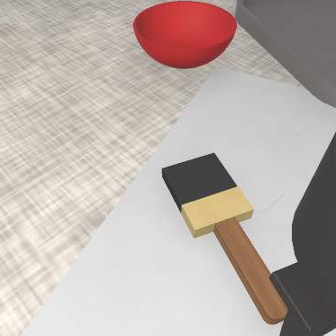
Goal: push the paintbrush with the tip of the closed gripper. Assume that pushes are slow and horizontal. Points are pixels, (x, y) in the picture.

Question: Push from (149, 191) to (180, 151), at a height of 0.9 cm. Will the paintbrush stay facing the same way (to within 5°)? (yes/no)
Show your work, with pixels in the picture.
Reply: In the picture, it goes mostly up.
The center of mass is at (218, 215).
The push's line passes left of the center of mass.
Pushing up, left of the center of mass, turns it clockwise.
Answer: no
